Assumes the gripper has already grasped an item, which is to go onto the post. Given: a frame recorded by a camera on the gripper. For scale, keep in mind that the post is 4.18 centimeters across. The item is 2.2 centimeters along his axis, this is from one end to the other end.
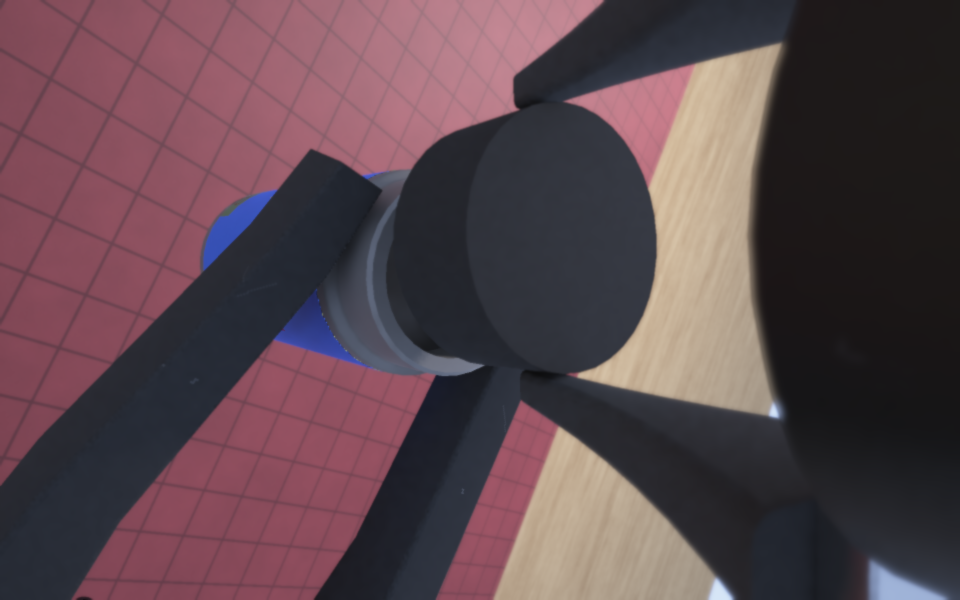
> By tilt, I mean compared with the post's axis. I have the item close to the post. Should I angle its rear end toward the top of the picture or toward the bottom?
Bottom

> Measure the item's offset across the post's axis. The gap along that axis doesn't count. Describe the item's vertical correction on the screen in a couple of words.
Move it down

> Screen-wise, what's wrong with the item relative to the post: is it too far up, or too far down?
It's too far up on the screen.

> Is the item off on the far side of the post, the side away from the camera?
Yes

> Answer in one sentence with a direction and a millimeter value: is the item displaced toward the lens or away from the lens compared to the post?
It is displaced 2.7 mm away from the lens.
